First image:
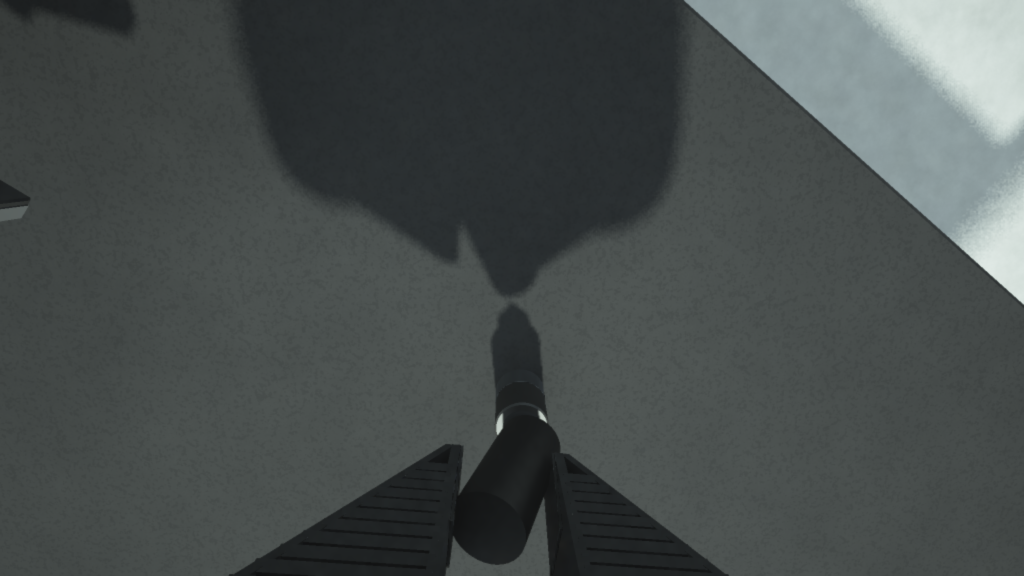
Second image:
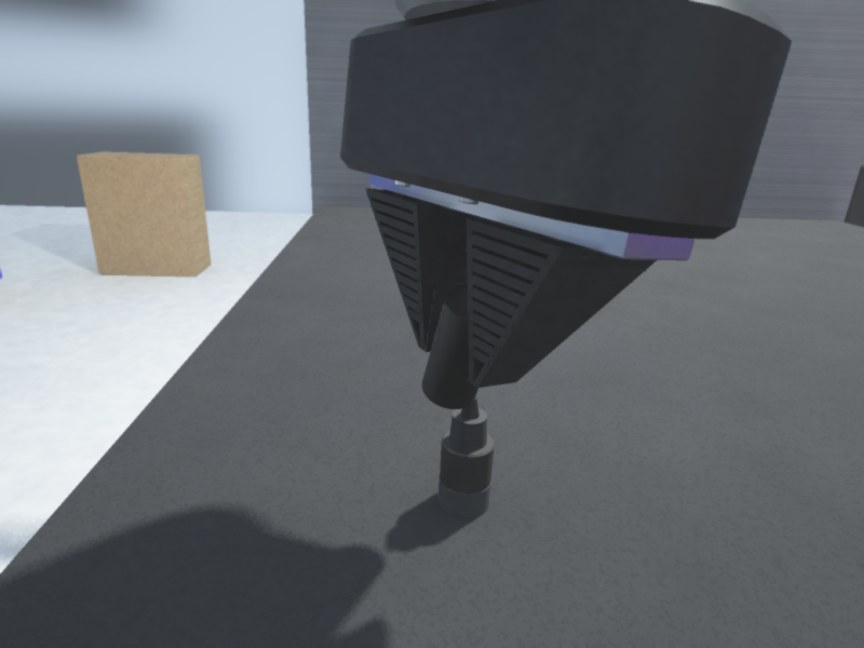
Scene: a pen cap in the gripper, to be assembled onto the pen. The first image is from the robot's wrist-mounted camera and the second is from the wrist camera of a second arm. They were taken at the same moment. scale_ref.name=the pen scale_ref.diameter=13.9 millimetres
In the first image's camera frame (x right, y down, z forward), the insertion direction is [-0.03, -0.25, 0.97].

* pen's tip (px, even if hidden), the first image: (523, 459)
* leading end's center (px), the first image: (530, 443)
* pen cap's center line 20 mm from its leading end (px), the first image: (509, 483)
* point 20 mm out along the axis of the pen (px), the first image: (526, 504)
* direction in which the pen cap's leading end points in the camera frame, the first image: [0.29, -0.20, 0.93]
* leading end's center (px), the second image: (448, 389)
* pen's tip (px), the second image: (471, 397)
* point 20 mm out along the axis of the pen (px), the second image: (474, 345)
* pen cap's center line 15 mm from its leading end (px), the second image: (458, 357)
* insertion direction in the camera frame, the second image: [-0.03, 0.93, 0.36]
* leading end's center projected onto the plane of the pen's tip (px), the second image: (447, 402)
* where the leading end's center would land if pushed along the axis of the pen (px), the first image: (529, 433)
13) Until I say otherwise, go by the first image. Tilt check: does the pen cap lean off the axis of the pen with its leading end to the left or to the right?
right
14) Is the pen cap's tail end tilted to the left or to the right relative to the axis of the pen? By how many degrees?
18.5° left
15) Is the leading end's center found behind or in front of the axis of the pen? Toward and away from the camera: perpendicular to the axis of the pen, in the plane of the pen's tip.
in front
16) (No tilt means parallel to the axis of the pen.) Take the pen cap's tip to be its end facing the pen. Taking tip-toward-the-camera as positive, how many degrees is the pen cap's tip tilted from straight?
-3.5 degrees
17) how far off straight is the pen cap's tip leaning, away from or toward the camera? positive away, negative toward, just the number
+3.5°
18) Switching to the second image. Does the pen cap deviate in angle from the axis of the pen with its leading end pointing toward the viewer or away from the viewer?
away
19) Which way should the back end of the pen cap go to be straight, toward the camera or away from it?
Away from the camera, by 15.3°.
